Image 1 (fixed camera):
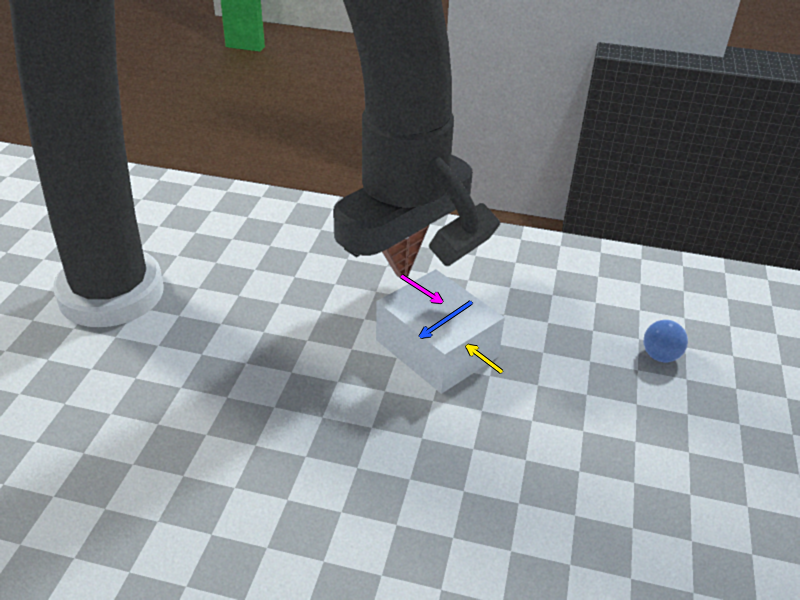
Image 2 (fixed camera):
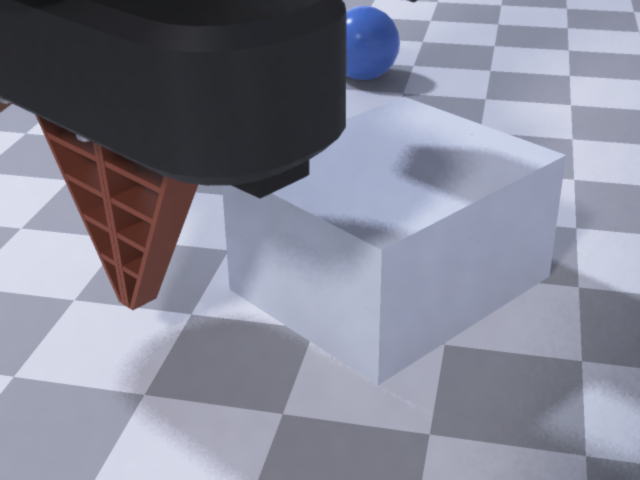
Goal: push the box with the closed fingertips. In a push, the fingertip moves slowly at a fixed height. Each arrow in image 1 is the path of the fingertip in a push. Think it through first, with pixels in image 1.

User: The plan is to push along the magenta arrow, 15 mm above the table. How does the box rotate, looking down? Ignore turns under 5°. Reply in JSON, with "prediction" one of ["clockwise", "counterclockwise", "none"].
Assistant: Center of mass: [438, 329]
Path: [402, 276] to [440, 301]
Looking along the push, its line passes 33 mm left of the center of mass.
Pushing on the left turns it clockwise.
Answer: {"prediction": "clockwise"}
